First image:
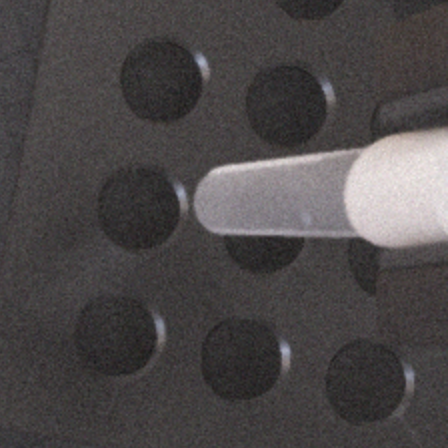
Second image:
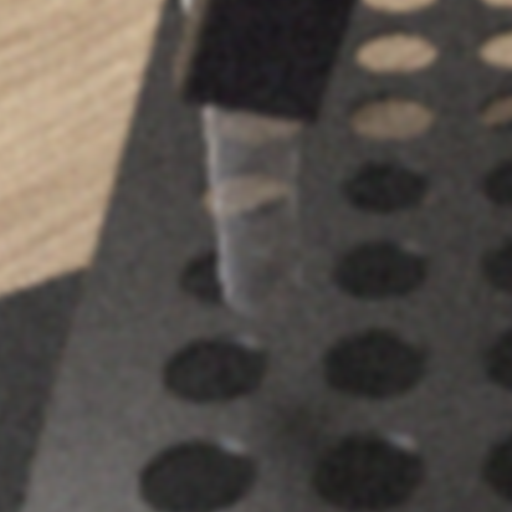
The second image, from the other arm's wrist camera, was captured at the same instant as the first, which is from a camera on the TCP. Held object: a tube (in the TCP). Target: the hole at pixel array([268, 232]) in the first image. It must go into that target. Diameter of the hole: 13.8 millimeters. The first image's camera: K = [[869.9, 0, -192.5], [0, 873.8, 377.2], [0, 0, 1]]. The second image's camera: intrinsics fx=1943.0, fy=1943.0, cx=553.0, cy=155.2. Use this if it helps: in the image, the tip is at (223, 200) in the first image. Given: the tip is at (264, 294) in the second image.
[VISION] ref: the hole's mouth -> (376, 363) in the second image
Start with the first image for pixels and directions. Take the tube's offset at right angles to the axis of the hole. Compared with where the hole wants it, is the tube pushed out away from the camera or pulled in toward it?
Pulled in

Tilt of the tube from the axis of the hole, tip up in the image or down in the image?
up
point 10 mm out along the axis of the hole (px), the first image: (303, 221)
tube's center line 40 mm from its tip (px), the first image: (409, 190)
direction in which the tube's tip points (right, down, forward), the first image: [-0.04, -0.17, 0.98]
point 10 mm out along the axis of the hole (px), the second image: (371, 305)
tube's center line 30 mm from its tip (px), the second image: (249, 128)
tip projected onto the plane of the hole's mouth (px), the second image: (272, 365)
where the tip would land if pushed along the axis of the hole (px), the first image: (186, 215)

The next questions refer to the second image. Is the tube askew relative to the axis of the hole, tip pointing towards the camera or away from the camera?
away

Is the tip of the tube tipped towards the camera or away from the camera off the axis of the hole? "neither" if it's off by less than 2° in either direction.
away
